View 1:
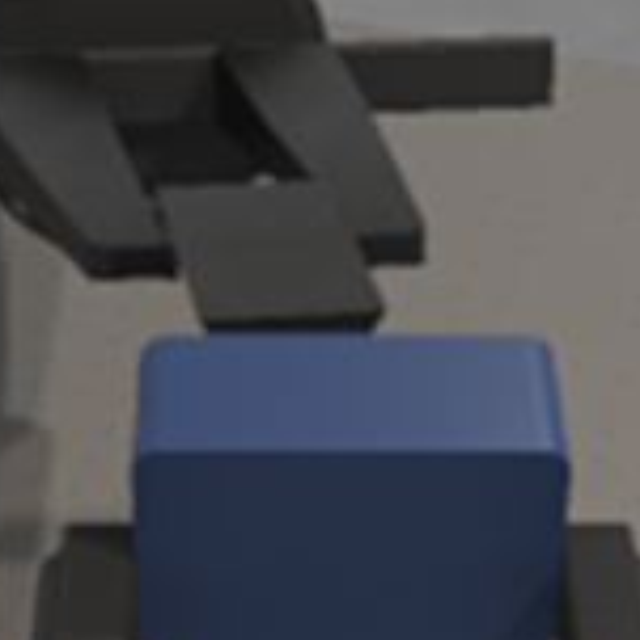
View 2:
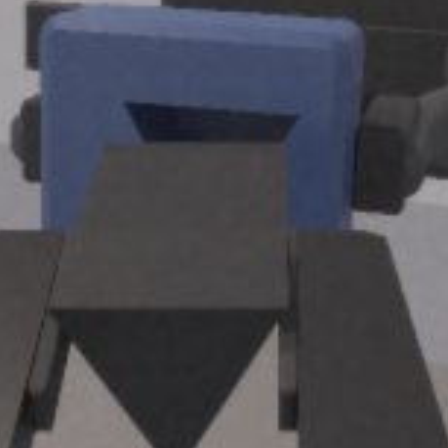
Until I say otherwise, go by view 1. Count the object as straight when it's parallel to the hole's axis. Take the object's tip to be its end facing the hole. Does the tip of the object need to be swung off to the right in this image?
No.
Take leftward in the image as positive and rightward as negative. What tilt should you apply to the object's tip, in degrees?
10°
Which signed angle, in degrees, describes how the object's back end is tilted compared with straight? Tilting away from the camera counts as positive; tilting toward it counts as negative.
+11°
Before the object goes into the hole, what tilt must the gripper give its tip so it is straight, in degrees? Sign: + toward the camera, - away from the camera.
-11°
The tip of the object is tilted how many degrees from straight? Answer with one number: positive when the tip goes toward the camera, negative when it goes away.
+11°
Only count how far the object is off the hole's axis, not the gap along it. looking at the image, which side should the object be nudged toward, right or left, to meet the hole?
right
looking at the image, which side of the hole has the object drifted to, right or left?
left
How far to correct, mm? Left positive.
-2 mm
